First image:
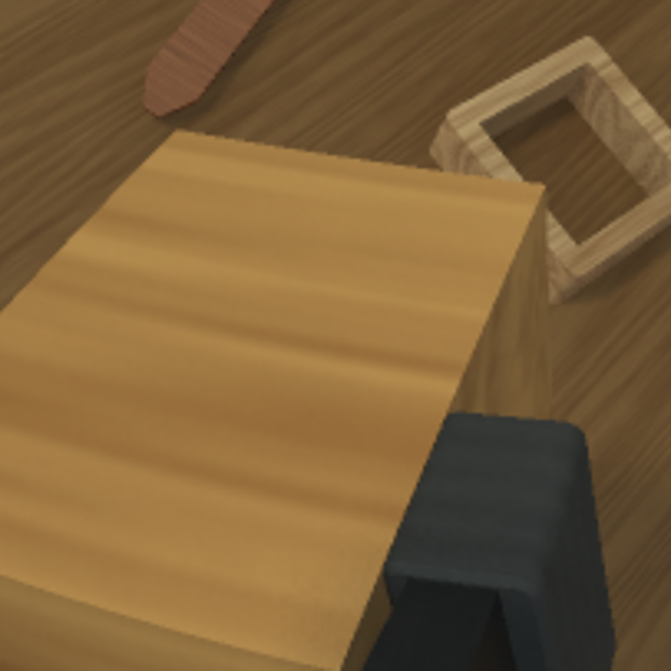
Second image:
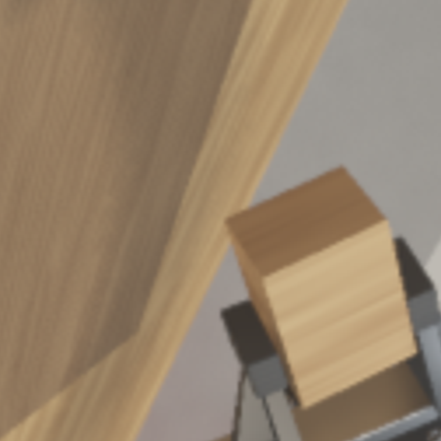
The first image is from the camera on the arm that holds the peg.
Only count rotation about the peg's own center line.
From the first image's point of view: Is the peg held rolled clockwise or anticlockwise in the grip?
Clockwise
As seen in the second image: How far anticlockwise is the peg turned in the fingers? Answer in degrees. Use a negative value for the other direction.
4
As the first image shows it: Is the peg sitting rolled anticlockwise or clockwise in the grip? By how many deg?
4 degrees clockwise
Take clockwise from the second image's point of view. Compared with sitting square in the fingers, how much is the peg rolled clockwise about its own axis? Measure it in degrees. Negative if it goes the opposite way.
-4
